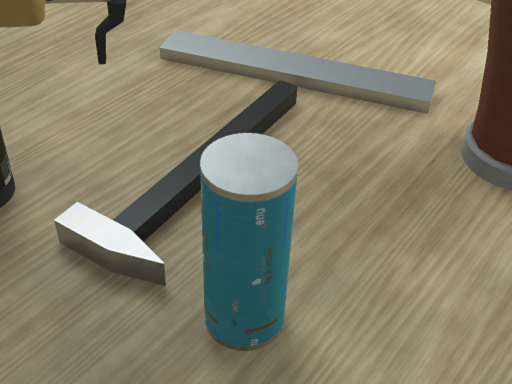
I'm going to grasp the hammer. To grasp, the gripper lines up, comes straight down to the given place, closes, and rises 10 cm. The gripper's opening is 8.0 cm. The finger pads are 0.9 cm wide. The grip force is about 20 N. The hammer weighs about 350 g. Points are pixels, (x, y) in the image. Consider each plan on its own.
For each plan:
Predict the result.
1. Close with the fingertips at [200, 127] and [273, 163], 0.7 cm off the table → It swings in the fingers, since they grip too far from its center of mass.
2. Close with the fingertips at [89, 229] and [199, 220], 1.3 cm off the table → A finger hits the hammer on the way in.
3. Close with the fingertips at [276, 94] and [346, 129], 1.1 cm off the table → A finger hits the hammer on the way in.
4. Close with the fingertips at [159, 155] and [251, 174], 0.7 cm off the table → It swings in the fingers, since they grip too far from its center of mass.
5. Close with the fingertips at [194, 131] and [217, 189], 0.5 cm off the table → It swings in the fingers, since they grip too far from its center of mass.
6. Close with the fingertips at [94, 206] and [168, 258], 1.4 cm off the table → It's held firmly, and lifts cleanly.
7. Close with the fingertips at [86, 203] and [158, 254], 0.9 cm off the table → It's held firmly, and lifts cleanly.
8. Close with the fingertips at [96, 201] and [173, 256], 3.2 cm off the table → The fingers miss it, and close on air.
